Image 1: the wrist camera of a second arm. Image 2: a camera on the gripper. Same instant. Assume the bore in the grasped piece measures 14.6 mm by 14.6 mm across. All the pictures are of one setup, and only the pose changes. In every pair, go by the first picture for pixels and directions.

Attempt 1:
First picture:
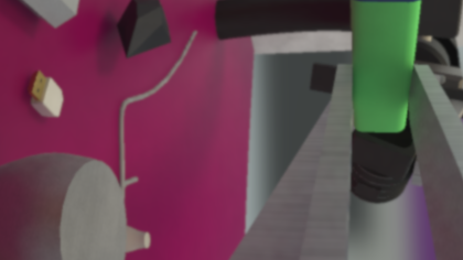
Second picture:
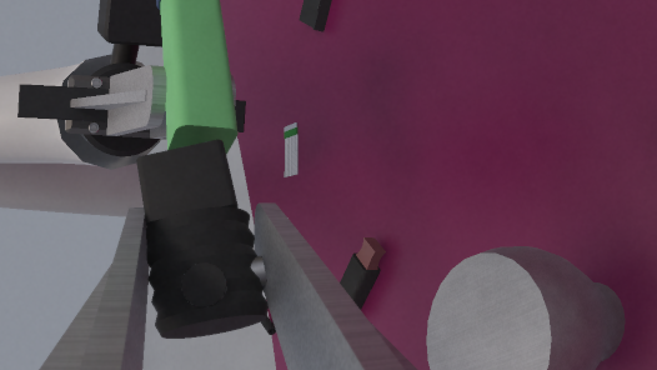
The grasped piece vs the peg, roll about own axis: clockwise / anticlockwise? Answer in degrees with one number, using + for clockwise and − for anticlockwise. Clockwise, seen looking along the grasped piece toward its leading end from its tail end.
-20
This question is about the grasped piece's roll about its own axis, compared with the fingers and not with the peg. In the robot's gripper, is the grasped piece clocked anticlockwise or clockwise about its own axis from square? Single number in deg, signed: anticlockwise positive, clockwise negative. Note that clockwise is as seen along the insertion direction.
8
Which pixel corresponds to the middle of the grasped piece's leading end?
(394, 122)
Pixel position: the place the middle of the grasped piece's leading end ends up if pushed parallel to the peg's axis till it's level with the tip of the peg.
(395, 109)

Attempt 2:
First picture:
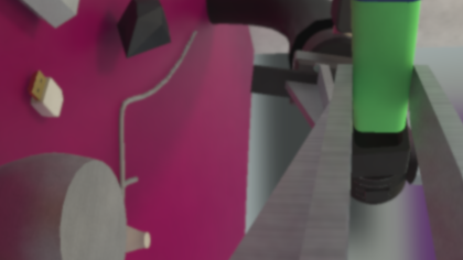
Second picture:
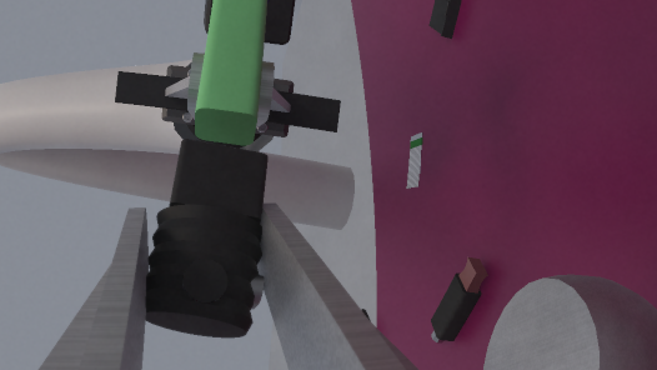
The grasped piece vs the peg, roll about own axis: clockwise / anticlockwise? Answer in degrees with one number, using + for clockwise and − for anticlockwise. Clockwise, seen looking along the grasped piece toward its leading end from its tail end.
5
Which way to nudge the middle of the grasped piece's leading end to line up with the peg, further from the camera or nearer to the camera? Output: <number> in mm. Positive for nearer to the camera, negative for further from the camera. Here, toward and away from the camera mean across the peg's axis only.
2
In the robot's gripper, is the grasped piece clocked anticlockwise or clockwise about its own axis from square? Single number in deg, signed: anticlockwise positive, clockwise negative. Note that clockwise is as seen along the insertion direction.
-4
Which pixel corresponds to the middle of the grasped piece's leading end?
(377, 126)
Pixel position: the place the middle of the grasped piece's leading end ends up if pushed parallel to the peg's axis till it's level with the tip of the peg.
(378, 105)

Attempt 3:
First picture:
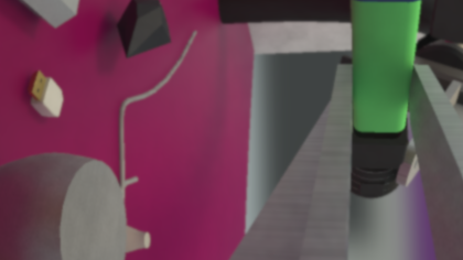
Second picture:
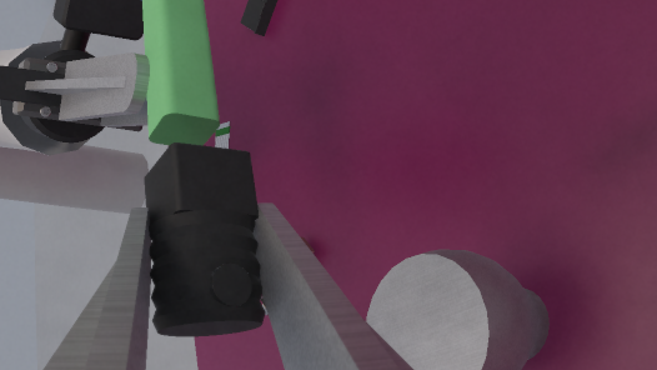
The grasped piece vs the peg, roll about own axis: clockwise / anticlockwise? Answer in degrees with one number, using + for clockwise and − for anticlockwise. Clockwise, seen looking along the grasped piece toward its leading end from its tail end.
0
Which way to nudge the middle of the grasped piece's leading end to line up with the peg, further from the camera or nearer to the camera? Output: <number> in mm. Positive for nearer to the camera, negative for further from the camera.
5
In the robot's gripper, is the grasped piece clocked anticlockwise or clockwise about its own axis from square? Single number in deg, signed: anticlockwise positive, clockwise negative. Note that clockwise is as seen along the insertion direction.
-22
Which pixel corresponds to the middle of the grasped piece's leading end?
(377, 118)
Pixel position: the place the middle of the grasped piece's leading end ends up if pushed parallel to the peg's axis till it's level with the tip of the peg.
(378, 96)

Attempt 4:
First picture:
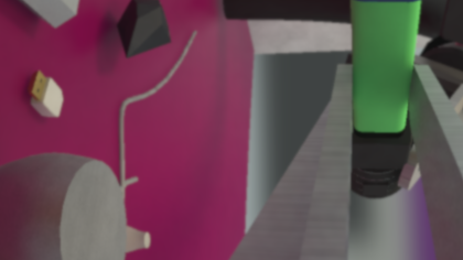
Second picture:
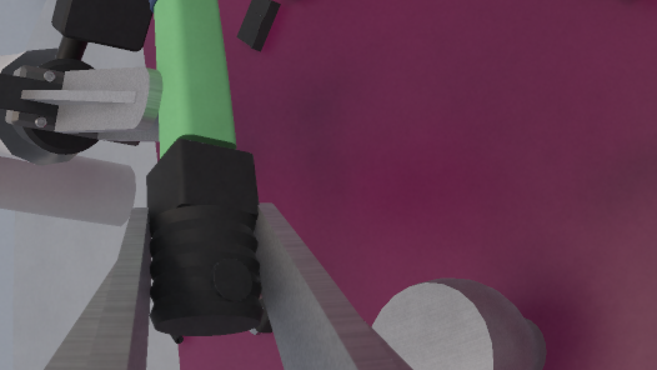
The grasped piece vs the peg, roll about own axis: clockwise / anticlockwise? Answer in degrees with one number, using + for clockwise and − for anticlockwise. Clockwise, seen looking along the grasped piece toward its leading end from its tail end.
0
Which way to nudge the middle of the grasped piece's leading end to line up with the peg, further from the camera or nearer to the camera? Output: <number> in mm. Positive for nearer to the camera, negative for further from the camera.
0
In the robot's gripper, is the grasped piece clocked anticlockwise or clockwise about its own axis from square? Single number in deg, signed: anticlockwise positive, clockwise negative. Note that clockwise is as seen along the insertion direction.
-25
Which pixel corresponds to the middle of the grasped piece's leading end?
(379, 116)
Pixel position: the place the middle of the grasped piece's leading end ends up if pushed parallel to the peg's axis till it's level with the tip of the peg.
(379, 110)

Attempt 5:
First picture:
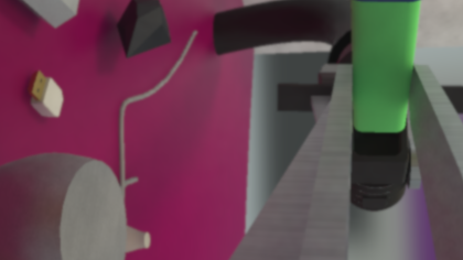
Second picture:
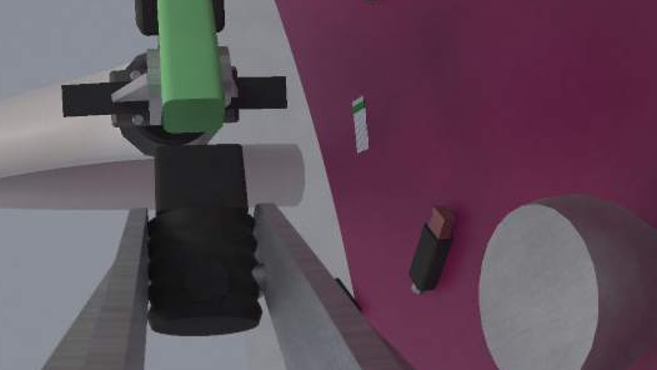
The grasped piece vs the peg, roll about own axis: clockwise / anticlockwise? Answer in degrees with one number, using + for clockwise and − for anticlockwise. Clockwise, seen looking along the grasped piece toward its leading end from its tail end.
0
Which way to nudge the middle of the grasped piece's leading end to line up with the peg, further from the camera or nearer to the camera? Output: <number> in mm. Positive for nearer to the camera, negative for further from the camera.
0
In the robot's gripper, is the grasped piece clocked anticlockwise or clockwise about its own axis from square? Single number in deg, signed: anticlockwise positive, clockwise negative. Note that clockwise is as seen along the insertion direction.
0
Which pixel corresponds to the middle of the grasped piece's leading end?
(377, 134)
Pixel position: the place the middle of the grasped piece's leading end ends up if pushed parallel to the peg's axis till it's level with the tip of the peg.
(379, 110)
